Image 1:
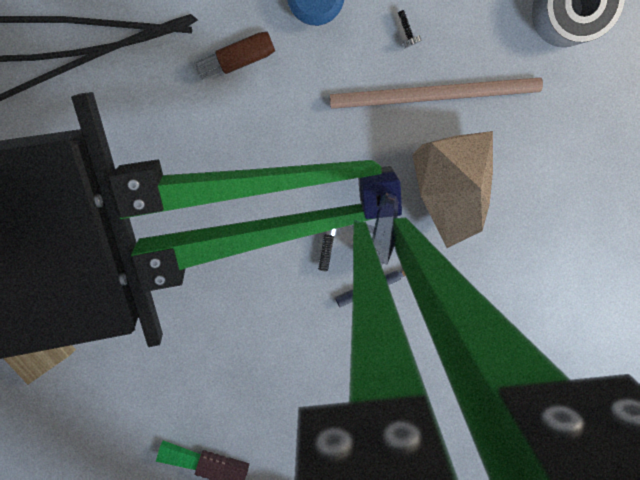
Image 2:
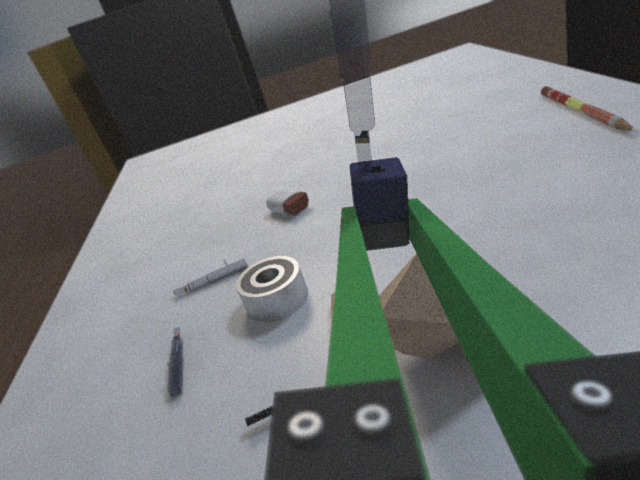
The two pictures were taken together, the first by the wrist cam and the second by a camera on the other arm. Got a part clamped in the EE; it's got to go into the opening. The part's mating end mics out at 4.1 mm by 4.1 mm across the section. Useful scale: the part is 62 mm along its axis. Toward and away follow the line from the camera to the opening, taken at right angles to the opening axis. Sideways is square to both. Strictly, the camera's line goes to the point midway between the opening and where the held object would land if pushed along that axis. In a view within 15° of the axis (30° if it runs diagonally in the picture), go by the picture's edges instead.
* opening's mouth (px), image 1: (382, 200)
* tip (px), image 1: (390, 194)
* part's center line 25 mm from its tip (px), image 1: (387, 213)
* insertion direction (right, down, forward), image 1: [-0.01, -0.39, 0.92]
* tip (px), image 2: (366, 162)
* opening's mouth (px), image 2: (377, 168)
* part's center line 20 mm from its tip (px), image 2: (359, 101)
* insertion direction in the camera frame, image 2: [0.12, 0.85, 0.51]
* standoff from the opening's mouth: 1.1 mm
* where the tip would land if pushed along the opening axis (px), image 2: (367, 166)
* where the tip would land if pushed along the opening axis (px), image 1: (389, 193)

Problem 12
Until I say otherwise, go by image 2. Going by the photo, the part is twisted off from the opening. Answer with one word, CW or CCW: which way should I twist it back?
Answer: CCW

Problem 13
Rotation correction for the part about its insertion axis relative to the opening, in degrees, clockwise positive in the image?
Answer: -23

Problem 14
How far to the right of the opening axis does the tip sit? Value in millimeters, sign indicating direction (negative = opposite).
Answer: -2.9

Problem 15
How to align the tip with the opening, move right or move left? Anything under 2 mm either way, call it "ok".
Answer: right

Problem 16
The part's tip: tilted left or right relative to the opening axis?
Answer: right

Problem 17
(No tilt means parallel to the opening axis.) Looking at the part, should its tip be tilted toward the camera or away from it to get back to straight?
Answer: toward

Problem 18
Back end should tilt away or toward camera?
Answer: away

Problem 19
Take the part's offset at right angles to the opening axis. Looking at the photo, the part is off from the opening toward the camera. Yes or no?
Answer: No

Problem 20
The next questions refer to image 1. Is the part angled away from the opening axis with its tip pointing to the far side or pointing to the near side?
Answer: far side

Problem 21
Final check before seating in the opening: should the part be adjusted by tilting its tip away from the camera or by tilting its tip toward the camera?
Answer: It should be adjusted by tilting its tip 6° toward the camera.
